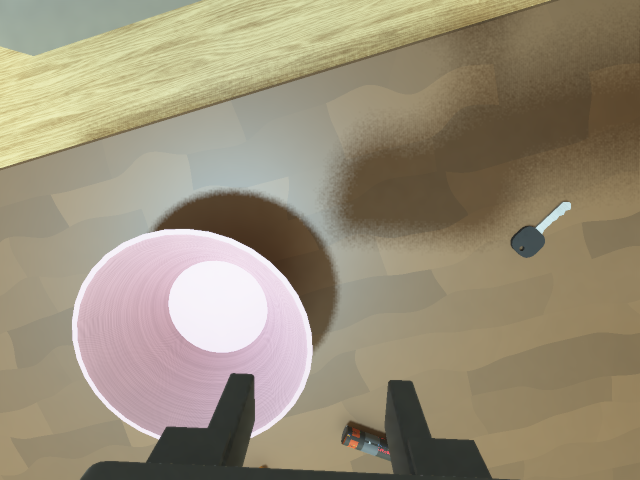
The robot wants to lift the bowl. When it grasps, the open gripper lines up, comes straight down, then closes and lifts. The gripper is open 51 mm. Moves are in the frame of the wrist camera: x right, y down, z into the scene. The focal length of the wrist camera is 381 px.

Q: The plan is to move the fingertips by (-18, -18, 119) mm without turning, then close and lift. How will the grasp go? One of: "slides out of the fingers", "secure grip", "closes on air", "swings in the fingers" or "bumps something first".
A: swings in the fingers

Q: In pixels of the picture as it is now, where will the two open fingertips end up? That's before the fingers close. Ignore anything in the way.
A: (257, 302) and (330, 305)

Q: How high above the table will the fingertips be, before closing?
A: 50 mm

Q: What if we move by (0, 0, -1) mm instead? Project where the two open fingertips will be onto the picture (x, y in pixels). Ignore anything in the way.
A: (254, 399) and (386, 404)

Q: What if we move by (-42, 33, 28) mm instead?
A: (174, 444) and (284, 449)
